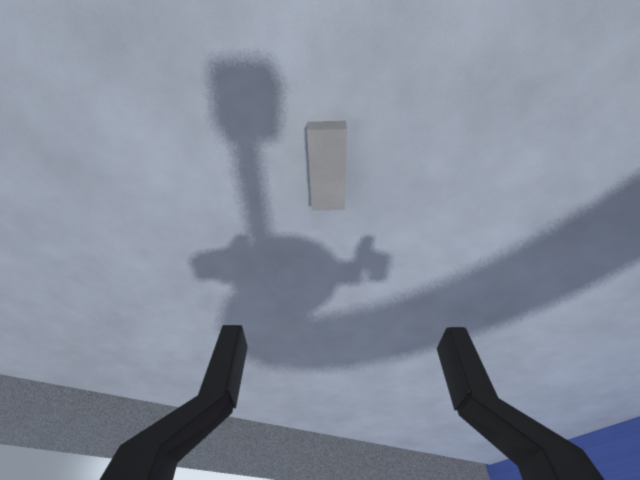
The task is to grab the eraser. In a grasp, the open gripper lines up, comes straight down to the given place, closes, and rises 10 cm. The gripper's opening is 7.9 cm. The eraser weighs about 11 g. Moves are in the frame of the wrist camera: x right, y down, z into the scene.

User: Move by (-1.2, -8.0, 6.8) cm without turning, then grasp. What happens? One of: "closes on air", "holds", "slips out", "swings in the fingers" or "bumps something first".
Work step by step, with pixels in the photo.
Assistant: Open fingertips: (251, 172) and (380, 173)
Their height above the table: 0.6 cm
Way in: clear.
The fingers overlap it by 0.6 cm from their tips.
Width at the pads: 2.1 cm
Once gripped, the pads press on it head-on.
Weight: about 11 g
Center of mass: (327, 168), 0.3 cm horizontally from the middle of where it's gripped
The pads can hold that.
Answer: holds

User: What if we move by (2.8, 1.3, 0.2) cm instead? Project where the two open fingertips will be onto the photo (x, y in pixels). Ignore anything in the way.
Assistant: (314, 367) and (507, 369)

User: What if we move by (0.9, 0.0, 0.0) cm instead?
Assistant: (268, 336) and (464, 338)
